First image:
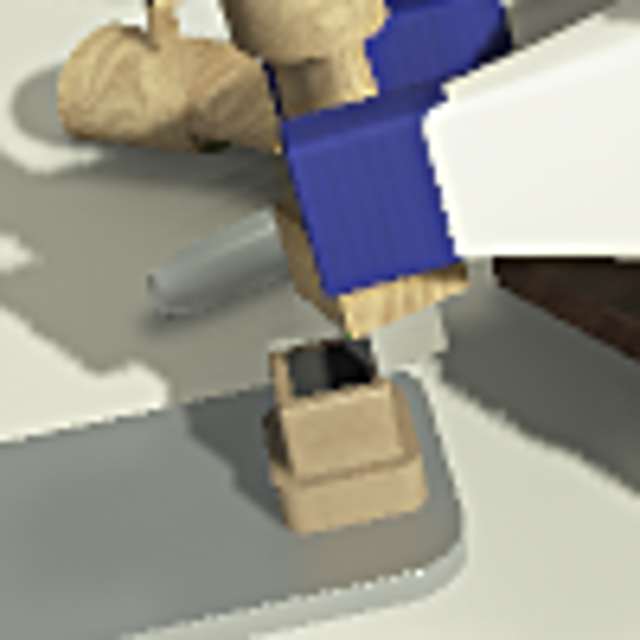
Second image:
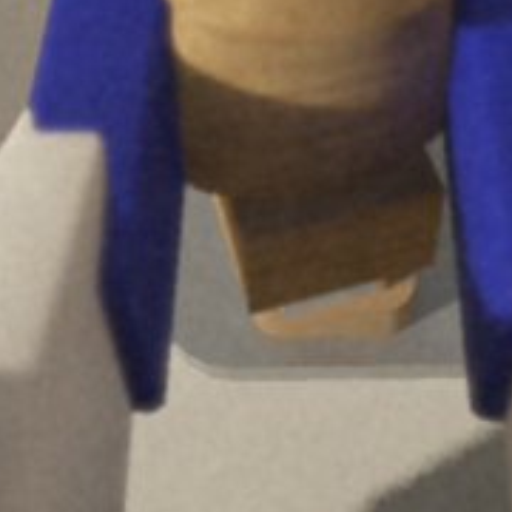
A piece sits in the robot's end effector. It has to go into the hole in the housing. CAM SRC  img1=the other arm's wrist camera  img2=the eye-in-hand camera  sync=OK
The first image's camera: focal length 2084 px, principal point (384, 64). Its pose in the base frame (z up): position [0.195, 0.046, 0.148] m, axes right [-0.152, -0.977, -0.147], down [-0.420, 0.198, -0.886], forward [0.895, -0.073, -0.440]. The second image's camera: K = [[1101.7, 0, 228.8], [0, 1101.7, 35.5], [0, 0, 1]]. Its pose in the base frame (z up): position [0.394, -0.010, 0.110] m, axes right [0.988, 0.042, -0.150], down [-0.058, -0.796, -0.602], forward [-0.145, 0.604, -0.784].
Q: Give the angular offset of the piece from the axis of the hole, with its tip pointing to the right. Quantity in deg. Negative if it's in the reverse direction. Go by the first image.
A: +5
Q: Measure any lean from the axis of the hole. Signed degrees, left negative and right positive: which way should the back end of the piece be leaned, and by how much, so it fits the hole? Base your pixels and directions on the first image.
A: +5°
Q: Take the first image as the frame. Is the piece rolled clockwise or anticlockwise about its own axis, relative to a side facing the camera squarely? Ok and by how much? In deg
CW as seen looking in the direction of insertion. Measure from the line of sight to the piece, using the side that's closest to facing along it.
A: Can't tell exactly from this view: probably between 14° anticlockwise and 49° anticlockwise. A closer look or another angle would help.
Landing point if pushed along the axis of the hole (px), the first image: (399, 355)
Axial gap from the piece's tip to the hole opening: 0.1 cm
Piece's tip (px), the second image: (315, 265)
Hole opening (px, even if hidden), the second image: (320, 190)
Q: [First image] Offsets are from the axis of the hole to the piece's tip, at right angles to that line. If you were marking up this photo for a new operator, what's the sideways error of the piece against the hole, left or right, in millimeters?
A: Right, 8 mm
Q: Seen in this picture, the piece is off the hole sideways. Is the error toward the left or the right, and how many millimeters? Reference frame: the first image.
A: Toward the right, 8 mm
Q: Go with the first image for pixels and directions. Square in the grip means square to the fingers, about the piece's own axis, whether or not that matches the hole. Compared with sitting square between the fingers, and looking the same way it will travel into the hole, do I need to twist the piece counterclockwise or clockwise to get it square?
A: clockwise
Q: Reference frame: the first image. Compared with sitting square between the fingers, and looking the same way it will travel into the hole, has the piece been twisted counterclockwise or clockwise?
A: counterclockwise
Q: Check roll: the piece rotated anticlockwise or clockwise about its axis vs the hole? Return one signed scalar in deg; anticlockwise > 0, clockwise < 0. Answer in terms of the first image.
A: +18
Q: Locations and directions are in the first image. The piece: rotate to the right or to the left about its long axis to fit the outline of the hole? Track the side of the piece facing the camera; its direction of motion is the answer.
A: Left
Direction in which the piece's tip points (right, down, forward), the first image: [0.24, 0.90, 0.36]
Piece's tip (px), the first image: (398, 350)
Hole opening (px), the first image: (327, 369)
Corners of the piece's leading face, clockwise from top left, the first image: (351, 351), (414, 322), (445, 348), (381, 378)
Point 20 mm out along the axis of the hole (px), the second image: (298, 66)
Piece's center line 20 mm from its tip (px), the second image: (315, 129)
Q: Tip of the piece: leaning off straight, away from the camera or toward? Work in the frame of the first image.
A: Toward
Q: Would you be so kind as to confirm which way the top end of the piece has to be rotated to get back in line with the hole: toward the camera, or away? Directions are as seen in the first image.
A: Toward
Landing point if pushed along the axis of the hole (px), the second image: (316, 269)
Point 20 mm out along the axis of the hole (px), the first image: (297, 213)
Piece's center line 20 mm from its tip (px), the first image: (353, 189)
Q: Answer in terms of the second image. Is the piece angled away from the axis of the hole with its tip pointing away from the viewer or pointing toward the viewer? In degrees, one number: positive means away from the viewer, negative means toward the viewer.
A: -4
